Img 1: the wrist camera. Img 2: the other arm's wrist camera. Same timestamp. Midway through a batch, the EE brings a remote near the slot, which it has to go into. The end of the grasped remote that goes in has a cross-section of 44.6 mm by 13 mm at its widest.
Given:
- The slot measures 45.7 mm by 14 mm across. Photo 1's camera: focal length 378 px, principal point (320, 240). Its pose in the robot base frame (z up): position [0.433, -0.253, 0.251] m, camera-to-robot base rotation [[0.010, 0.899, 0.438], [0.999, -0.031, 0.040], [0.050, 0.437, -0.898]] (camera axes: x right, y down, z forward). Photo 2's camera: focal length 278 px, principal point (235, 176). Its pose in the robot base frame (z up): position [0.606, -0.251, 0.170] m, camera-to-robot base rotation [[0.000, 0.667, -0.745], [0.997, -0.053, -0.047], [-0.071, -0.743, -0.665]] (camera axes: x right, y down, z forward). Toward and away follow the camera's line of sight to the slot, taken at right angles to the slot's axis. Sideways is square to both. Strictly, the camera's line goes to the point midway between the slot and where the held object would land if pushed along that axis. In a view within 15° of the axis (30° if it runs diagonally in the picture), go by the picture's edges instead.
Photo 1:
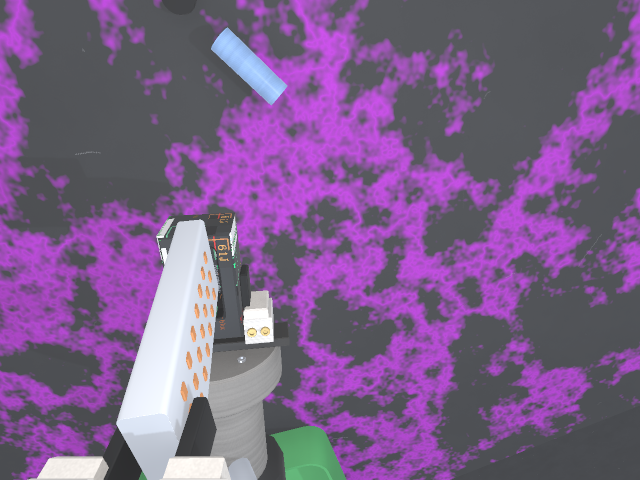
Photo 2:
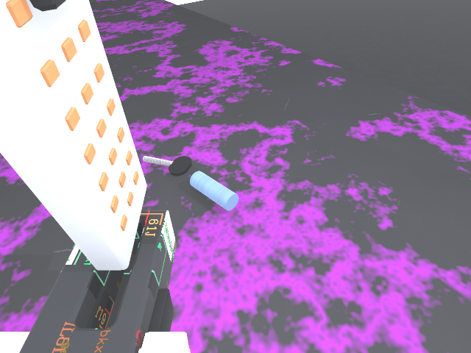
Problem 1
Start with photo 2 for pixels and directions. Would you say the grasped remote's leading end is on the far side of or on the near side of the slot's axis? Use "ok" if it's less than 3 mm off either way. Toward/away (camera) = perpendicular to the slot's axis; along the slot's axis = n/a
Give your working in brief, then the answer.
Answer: Photo 2: tip at (124, 221), slot at (113, 266)
Photo 1: tip at (199, 257), slot at (206, 285)
Let g be the gap along the axis, d the offset away from photo 2's camera, and s the offset to the right in photo 2
s ≈ 11.1 mm
In photo 2 it looks 14.7 mm out along the axis: 0.61 g + 0.79 d - 0.06 s = 14.7
In photo 1 it looks -13.2 mm out along the axis: 0.55 g - 0.47 d - 0.69 s = -13.2
Solving: g = 3.9 mm, d = 16.4 mm
Answer: Far side

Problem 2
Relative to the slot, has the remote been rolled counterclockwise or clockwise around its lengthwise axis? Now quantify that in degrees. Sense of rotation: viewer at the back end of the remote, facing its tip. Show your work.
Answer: Across its tip, its midline runs from (109, 221) to (138, 221)
Matched to the slot, that would run from (109, 221) to (138, 222)
So it's rolled about 2° counterclockwise
Answer: Counterclockwise, 2 deg

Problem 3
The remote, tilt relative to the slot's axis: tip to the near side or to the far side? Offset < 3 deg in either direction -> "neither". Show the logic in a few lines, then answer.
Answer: If it were straight, the remote would be seen about 44° from end-on
It's seen about 37° from end-on
Its back end leans 44 - 37 = 7° to the near side, so its tip points to the far side
Answer: Far side

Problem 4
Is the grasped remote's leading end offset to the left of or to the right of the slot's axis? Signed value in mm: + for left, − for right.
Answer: -11.1

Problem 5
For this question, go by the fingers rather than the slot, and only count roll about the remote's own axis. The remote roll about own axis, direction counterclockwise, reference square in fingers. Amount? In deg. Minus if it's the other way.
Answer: 0

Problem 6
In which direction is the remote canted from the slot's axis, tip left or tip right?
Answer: Right

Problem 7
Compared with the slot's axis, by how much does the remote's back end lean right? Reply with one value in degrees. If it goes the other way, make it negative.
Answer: -2
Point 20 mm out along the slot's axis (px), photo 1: (200, 307)
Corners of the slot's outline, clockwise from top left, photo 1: (186, 249), (214, 248), (224, 318), (199, 320)
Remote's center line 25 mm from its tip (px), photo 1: (193, 288)
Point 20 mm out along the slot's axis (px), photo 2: (96, 236)
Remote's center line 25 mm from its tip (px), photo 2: (106, 186)
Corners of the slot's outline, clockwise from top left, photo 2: (114, 221), (144, 221), (111, 326), (70, 326)
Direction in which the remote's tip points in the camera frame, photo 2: [-0.04, 0.66, 0.75]
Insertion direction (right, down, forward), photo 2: [0.00, 0.75, 0.66]
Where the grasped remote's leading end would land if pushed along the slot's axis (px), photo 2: (126, 227)
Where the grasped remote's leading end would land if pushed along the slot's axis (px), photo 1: (200, 254)

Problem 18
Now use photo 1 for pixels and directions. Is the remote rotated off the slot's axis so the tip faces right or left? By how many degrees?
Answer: Left, 5 deg
